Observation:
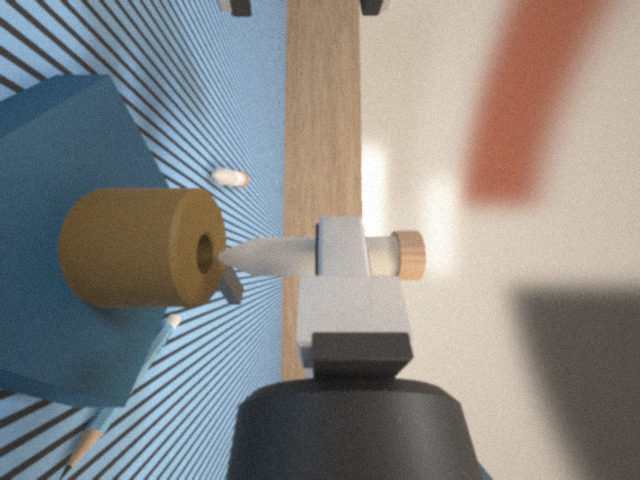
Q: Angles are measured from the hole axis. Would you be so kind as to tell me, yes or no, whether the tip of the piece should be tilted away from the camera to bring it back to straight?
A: No
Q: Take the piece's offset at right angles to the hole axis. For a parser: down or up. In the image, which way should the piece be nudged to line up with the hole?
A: up
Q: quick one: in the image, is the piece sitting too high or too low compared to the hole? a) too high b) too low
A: b
